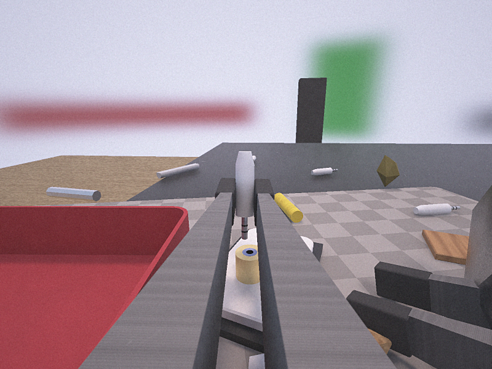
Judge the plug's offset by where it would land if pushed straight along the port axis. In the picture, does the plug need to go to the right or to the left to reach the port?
It needs to go to the right.
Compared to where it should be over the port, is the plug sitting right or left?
left
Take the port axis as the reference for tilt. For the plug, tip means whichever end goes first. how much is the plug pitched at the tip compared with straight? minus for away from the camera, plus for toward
+8°
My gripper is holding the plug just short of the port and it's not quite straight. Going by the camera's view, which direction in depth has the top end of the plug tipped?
Away from the camera
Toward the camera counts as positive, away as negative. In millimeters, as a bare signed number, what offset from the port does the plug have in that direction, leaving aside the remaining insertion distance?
-2
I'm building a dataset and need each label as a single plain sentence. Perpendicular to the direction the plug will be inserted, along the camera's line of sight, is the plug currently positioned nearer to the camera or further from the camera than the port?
It is positioned further from the camera.
